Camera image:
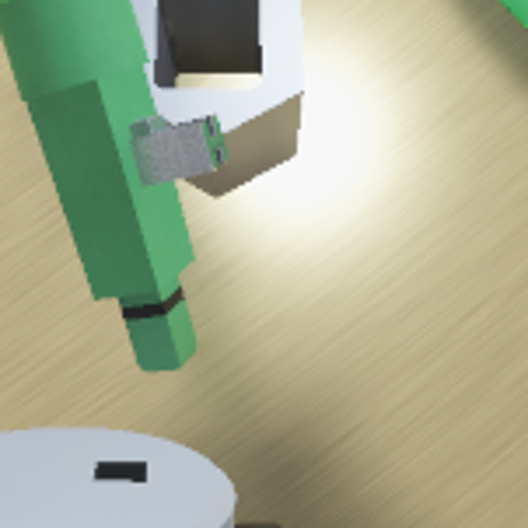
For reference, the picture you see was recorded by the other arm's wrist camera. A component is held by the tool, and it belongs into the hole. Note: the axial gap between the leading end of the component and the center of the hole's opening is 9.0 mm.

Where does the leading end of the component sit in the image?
(170, 363)
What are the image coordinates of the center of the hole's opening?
(120, 471)
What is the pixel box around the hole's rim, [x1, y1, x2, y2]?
[95, 462, 144, 480]
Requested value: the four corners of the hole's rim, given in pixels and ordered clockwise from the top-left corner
(98, 462), (144, 463), (143, 480), (95, 480)
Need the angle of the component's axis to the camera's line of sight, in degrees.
71°
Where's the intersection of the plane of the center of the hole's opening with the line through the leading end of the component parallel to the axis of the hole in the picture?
(168, 472)
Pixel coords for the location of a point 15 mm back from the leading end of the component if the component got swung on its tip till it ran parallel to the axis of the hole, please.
(171, 163)
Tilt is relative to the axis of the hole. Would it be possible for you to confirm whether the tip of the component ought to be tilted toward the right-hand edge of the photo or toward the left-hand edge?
It ought to be tilted toward the left-hand edge.
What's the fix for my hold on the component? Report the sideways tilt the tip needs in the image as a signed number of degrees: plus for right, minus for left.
-16°
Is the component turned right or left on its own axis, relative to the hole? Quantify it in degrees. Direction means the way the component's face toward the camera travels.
Can't tell exactly from this view: somewhere between 48° left and 12° left. I'd look again from closer, or from another side.
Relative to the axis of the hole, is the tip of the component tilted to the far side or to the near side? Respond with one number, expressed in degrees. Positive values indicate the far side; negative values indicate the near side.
+4
